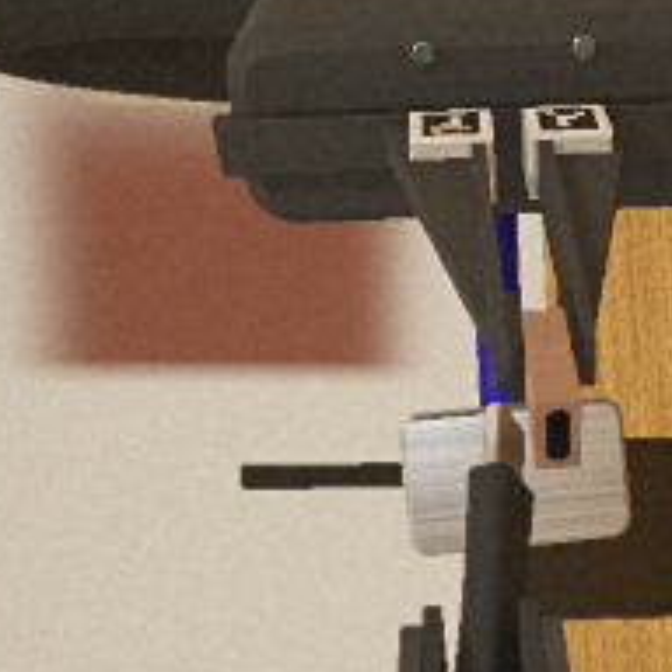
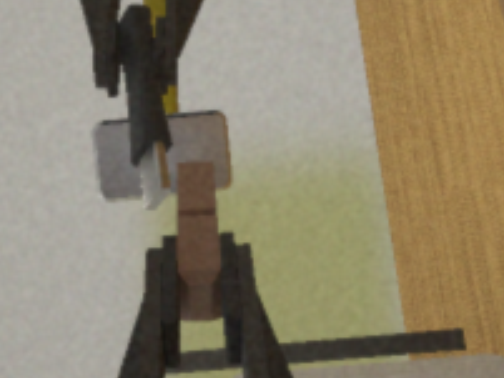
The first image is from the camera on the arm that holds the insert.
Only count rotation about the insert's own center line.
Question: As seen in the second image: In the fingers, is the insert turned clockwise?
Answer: yes
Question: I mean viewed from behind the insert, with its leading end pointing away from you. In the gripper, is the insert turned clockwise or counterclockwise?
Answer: counterclockwise
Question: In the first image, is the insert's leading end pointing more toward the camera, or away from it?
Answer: away
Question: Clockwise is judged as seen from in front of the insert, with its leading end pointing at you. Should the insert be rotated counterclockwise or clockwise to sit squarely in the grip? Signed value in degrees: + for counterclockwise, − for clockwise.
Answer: 28
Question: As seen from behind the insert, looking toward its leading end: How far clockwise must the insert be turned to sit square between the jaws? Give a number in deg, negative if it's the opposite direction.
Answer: 28
